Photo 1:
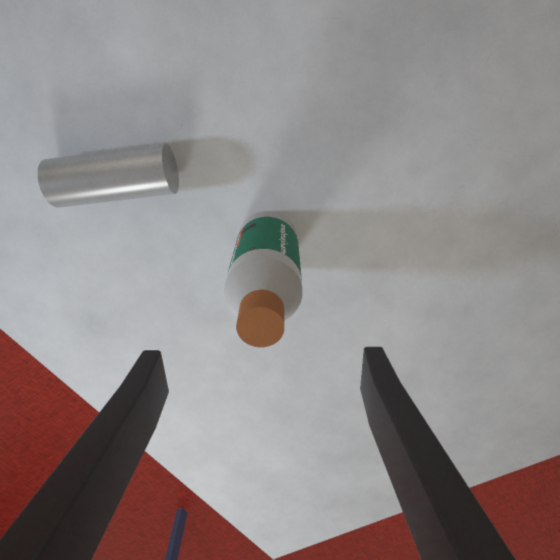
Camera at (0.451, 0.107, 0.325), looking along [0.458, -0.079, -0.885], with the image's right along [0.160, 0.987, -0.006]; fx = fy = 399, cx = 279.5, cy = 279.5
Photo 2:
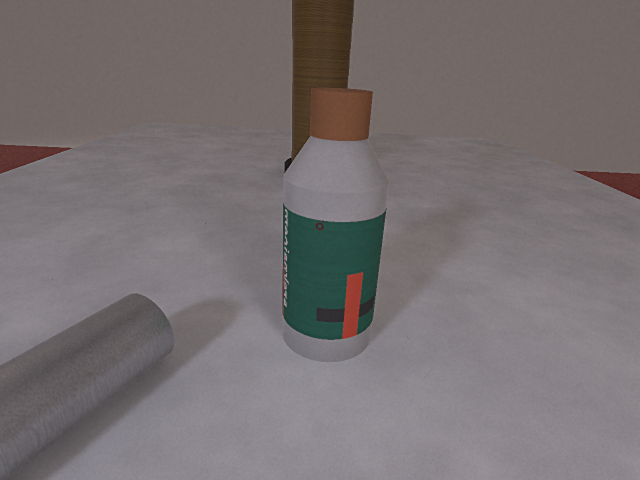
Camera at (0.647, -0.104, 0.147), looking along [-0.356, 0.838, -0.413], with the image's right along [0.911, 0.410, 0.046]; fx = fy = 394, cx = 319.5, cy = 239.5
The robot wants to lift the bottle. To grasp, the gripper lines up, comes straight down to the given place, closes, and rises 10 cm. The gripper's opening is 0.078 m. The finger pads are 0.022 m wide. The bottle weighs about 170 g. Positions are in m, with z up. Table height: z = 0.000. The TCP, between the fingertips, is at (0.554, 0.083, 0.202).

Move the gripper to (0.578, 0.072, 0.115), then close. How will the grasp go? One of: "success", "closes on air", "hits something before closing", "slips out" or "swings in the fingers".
success

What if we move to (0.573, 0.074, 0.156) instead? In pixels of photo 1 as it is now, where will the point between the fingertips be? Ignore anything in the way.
(256, 344)

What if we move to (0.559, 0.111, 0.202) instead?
(335, 373)

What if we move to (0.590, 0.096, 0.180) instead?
(303, 395)

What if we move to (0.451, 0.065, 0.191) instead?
(144, 95)
